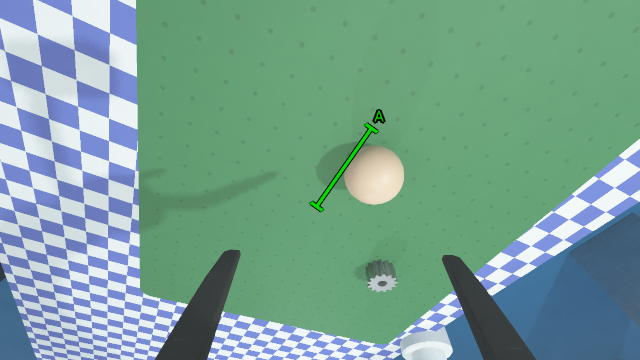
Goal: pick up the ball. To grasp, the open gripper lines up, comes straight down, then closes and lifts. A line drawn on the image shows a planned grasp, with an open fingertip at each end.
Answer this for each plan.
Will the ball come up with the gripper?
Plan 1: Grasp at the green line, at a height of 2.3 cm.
No
